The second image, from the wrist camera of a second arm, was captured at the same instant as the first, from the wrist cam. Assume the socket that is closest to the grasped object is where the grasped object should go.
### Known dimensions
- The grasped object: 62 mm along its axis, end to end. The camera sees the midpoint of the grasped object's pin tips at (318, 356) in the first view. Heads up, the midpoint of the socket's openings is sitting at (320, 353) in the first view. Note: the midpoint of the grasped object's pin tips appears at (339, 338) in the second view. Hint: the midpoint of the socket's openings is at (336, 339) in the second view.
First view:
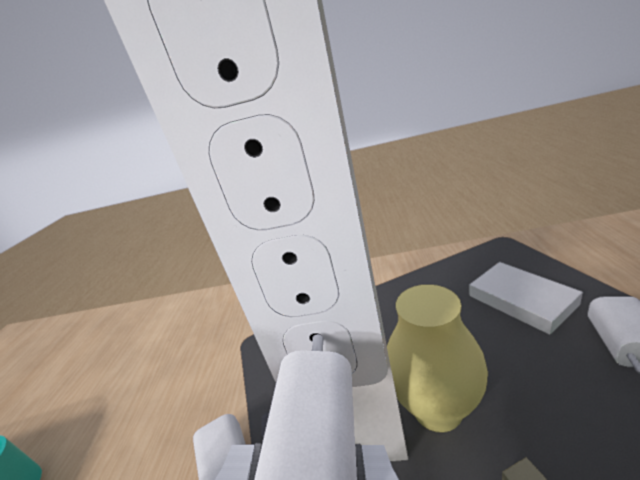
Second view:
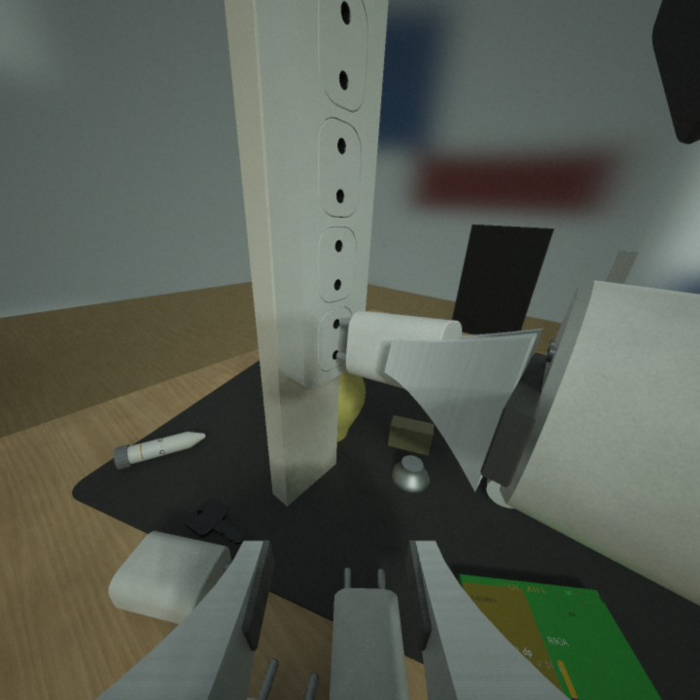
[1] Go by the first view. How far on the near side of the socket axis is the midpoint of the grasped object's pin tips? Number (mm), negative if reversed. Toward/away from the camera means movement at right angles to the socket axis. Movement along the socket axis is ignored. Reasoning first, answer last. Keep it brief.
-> The first view: tip at (318, 356), socket at (320, 353)
The second view: tip at (339, 338), socket at (336, 339)
Let g be the gap along the axis, d the offset away from the first view's camera, and s the offset to the right in the first view
s ≈ -1.0 mm
In the first view it looks 1.3 mm out along the axis: 0.75 g + 0.66 d = 1.3
In the second view it looks -1.4 mm across the axis (down is positive): 0.97 d - 0.24 s = -1.4
Solving: g = 3.2 mm, d = -1.7 mm
Answer: 1.7
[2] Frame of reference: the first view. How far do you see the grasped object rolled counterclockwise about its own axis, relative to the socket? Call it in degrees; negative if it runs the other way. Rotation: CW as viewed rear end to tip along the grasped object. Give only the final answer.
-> -13
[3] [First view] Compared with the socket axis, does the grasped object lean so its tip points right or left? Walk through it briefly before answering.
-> Tip at (318, 356)
30 mm back along its center line: (313, 418)
If it were straight, that would be at (315, 426)
The difference has a component of 2.4 px left
At about 2.93 px/mm, that's 2.4 / 2.93 = 0.8 mm
Its rear end leans asin(0.8 / 30) = 2° that way, so its tip points right
Answer: right
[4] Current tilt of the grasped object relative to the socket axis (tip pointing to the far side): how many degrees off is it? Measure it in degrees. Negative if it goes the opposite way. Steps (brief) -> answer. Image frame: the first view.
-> If it were straight, the grasped object would be seen about 49° from end-on
It's seen about 42° from end-on
Its rear end leans 49 - 42 = 7° to the near side, so its tip points to the far side
Answer: 7
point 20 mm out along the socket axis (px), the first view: (319, 394)
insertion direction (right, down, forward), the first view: [0.03, -0.49, 0.87]
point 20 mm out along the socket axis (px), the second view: (364, 350)
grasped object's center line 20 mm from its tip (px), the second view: (369, 344)
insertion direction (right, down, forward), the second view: [-0.78, -0.31, 0.54]
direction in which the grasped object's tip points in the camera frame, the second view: [-0.78, -0.18, 0.59]
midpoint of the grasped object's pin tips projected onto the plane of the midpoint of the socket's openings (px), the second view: (335, 337)
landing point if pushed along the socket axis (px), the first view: (318, 350)
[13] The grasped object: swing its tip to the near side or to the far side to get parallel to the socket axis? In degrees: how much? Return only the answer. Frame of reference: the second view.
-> near side, 3 deg
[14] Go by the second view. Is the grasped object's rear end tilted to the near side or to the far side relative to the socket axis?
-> near side
